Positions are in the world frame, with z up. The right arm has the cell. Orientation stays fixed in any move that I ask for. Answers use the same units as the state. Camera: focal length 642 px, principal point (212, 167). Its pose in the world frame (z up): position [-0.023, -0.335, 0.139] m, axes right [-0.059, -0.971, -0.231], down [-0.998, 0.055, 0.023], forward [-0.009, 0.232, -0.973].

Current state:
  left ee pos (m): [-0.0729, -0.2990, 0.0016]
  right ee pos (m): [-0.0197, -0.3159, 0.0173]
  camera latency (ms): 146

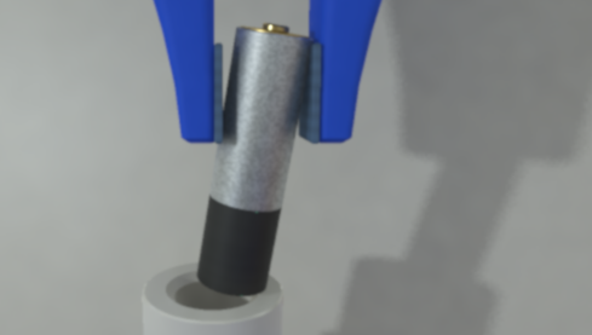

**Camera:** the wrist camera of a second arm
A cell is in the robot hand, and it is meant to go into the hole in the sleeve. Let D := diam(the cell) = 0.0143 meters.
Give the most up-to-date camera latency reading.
146 ms

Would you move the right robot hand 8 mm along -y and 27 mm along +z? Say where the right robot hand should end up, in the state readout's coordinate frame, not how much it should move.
[-0.0197, -0.3239, 0.0443]

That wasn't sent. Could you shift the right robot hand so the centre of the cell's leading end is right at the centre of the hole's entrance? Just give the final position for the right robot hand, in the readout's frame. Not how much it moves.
[-0.0210, -0.3121, 0.0178]
